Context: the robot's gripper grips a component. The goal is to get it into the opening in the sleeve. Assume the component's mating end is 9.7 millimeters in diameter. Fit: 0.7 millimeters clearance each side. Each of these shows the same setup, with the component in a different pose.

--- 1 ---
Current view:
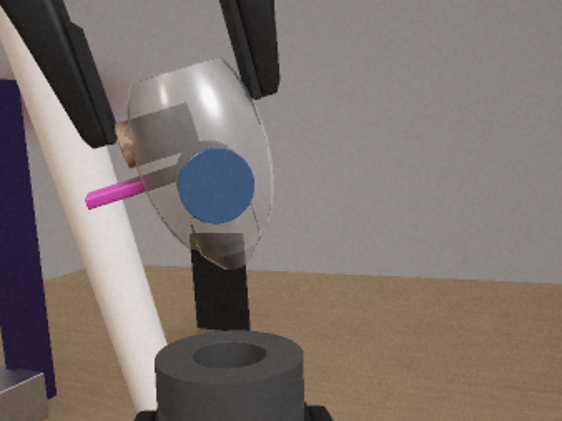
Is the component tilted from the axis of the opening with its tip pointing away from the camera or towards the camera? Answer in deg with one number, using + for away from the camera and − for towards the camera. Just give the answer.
9.9
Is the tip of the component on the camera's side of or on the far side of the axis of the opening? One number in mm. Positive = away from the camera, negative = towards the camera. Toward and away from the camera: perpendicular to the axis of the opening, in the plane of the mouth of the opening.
4.3

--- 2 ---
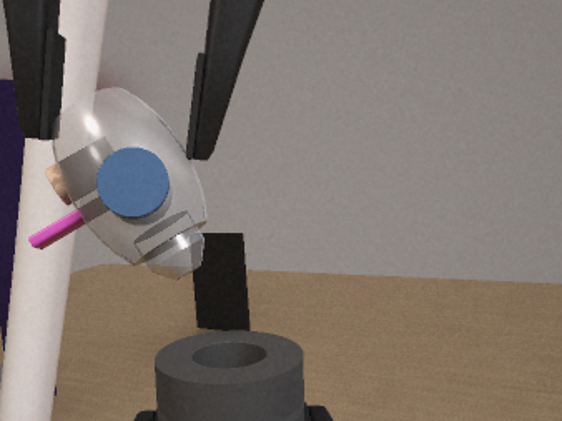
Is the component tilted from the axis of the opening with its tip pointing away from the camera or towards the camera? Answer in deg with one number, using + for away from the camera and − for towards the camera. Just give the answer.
-13.4
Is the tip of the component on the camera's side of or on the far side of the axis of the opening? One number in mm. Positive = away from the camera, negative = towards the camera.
5.3

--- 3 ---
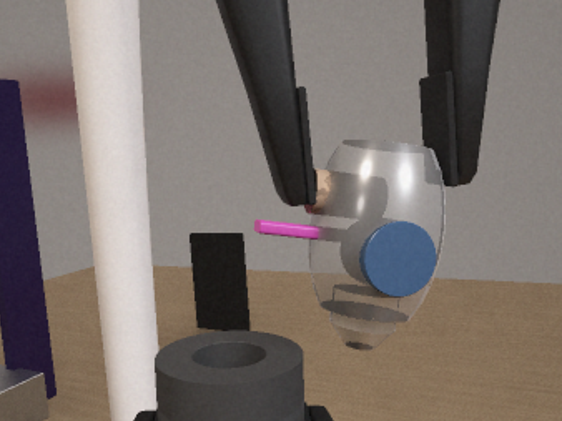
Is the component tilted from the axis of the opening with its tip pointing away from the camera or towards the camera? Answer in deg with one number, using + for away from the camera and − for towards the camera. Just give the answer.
-4.4
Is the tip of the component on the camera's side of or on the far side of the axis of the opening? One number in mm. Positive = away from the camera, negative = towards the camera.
1.7

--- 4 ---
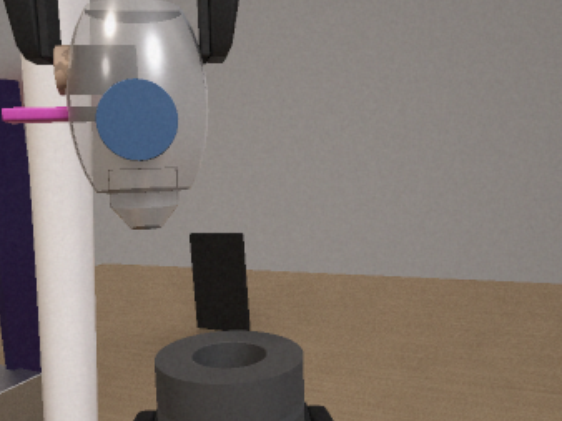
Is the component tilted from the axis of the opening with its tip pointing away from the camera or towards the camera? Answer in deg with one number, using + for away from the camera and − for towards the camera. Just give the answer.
0.0

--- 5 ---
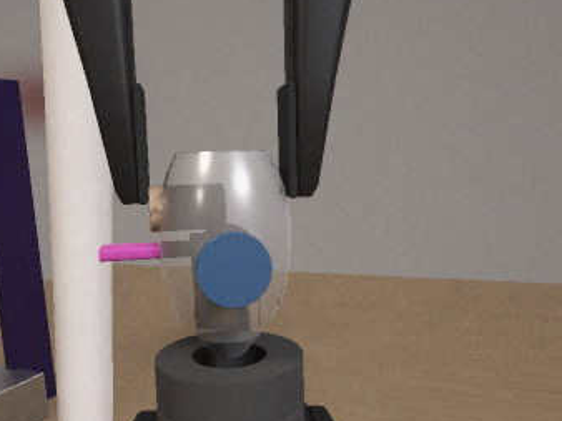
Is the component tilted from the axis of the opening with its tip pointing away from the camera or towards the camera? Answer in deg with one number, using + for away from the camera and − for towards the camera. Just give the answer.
0.0
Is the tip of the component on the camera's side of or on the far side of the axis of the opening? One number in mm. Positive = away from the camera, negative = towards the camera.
0.0

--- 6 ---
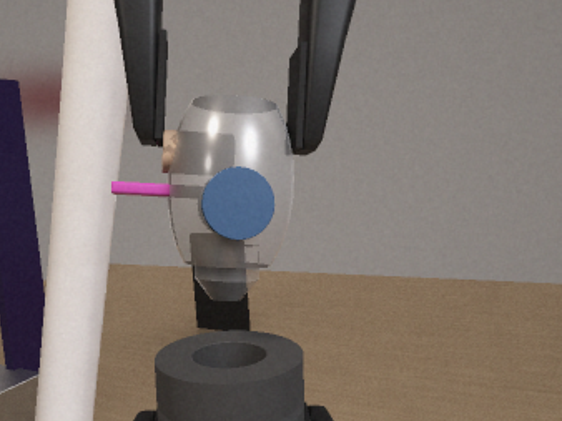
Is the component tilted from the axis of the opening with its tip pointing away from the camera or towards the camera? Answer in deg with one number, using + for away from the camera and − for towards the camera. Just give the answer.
-6.5
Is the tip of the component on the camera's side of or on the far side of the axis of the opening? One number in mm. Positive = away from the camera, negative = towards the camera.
3.2

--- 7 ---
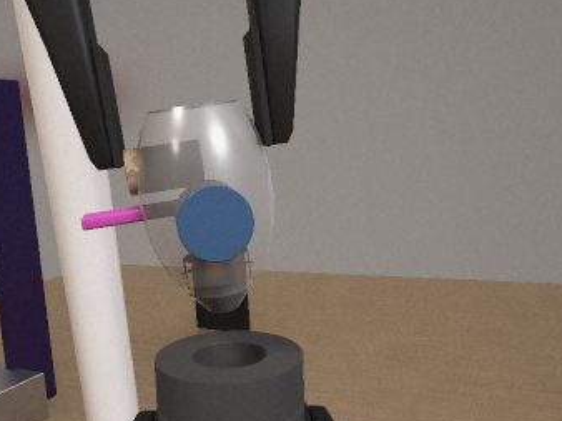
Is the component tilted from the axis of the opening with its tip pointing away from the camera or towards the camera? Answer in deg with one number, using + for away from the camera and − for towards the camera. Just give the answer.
3.3
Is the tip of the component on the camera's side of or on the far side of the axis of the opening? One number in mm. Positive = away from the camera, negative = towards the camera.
1.5

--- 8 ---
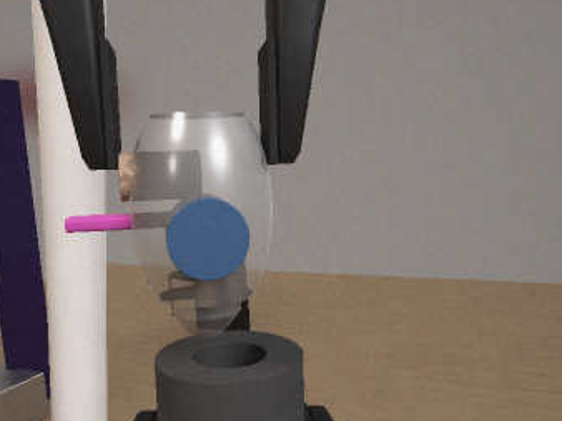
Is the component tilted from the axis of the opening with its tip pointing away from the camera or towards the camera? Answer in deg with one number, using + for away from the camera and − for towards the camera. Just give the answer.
0.0
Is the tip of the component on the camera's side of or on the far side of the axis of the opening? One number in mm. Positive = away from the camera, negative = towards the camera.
-4.4
